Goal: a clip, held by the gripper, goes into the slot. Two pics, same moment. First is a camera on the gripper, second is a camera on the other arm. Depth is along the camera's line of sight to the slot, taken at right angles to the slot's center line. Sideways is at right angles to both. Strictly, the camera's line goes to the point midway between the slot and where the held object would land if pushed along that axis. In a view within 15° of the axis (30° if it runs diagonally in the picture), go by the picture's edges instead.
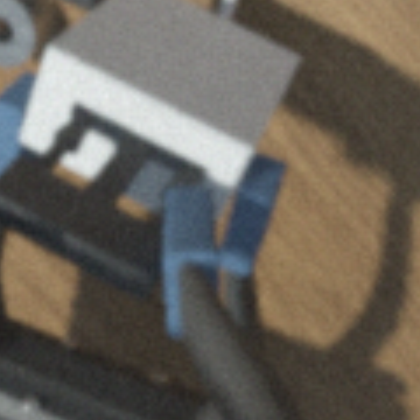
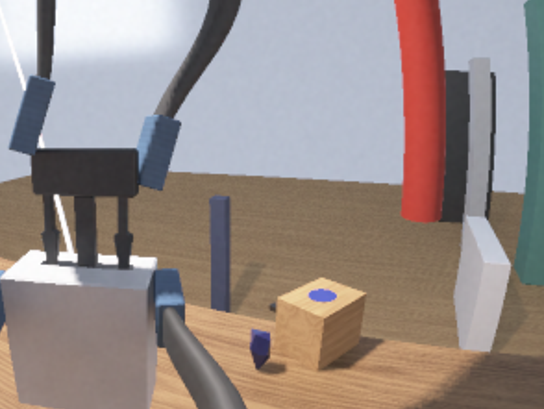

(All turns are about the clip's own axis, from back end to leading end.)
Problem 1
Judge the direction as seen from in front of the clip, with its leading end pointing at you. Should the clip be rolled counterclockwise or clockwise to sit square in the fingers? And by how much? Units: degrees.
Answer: 23 degrees clockwise
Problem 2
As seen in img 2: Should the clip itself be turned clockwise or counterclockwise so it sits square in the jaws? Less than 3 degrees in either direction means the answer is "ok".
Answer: Counterclockwise
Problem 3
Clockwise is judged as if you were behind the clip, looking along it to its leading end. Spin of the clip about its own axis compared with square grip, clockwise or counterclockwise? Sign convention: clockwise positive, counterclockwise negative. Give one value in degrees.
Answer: 23
